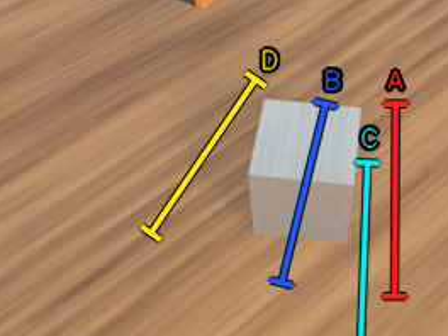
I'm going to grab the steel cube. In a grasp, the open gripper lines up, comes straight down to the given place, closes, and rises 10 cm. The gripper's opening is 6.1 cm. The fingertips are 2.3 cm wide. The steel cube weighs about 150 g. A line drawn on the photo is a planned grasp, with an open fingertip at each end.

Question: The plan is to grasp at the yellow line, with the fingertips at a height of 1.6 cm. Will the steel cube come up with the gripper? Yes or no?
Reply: No
